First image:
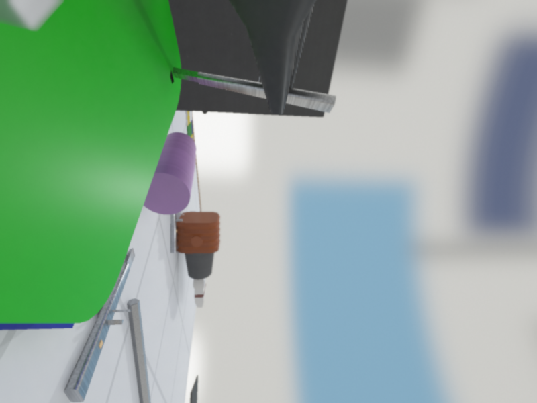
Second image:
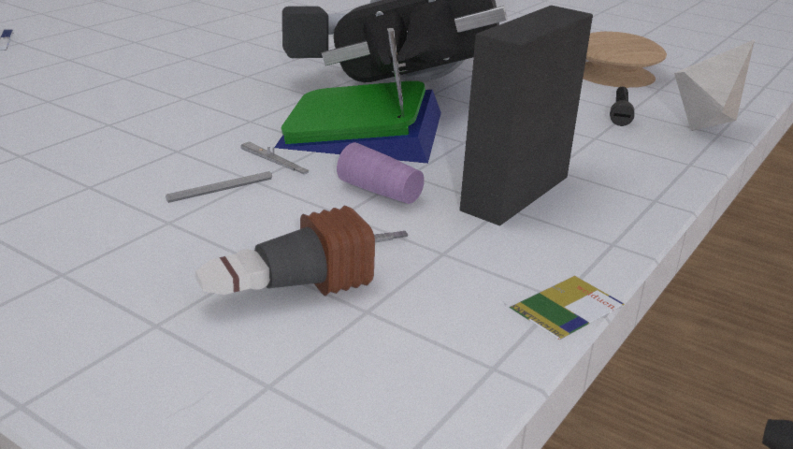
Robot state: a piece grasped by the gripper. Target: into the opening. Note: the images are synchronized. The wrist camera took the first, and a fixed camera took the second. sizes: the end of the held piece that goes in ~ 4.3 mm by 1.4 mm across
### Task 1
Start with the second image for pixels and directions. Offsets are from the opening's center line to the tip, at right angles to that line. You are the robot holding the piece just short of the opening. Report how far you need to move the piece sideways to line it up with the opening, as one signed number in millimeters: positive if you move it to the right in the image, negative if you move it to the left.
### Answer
-2.1 mm
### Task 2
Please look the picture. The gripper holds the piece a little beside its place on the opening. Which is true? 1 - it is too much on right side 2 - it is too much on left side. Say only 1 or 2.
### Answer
1
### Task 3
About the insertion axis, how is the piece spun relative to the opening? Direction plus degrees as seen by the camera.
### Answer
CCW 15°
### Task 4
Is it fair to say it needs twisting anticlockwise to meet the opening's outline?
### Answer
No
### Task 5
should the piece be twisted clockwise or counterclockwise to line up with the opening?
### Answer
clockwise
